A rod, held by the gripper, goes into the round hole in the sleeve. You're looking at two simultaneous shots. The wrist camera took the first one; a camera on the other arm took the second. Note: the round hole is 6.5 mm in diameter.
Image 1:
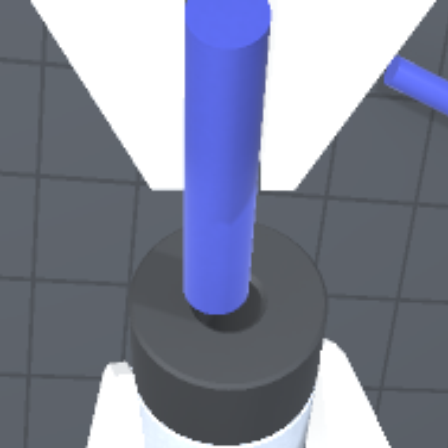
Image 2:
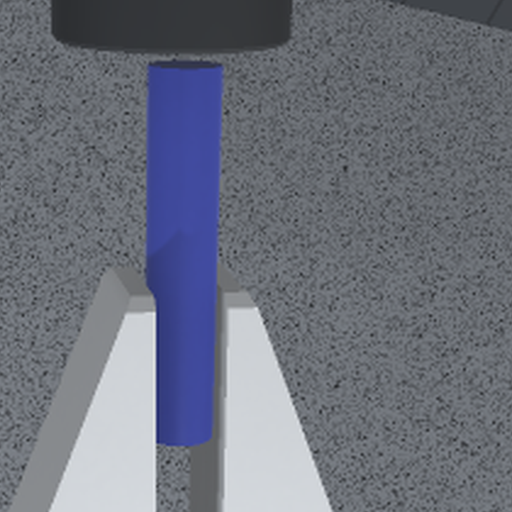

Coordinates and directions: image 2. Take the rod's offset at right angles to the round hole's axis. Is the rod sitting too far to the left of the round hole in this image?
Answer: No
